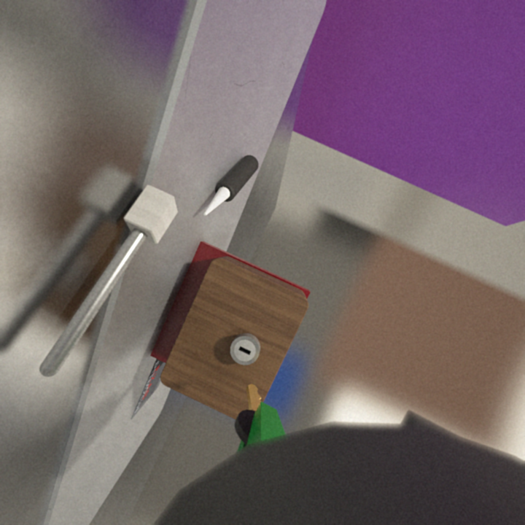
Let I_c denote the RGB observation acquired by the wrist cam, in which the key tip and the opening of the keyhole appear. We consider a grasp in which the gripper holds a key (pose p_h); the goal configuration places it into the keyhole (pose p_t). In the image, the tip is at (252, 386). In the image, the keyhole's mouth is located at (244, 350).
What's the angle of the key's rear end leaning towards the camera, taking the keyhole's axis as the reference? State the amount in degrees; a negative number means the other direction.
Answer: -2
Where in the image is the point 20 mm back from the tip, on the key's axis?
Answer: (256, 408)
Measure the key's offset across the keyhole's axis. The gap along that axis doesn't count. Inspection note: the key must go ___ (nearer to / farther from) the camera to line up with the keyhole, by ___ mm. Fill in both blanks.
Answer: Nearer to, 11.9 mm
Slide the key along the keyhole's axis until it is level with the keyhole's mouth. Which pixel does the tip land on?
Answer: (255, 373)
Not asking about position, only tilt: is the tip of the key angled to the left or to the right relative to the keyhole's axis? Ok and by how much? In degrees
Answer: Left, 11°
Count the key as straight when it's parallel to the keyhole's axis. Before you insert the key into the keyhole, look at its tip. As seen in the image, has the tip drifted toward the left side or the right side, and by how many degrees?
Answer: The left side, 11 degrees
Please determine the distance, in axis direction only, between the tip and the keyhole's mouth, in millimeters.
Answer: 17.3 mm
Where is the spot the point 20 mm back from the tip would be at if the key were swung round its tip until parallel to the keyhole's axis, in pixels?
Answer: (248, 404)
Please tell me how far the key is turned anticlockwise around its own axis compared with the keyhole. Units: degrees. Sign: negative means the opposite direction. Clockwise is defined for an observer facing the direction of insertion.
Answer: -3
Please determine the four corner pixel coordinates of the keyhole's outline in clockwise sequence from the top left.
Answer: (240, 345), (251, 351), (249, 355), (238, 349)
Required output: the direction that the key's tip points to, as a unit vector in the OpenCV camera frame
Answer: [-0.12, -0.14, 0.98]
